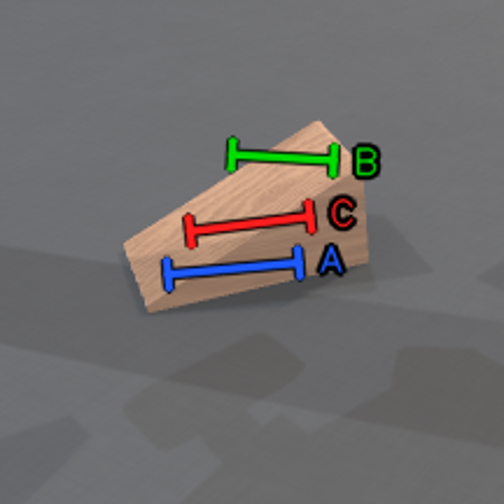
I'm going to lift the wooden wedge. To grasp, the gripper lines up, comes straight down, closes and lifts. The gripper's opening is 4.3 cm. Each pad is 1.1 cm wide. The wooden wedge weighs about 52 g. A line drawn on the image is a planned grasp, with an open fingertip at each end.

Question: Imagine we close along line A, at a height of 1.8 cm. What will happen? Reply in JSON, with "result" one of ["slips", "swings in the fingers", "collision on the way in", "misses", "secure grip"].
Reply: {"result": "misses"}
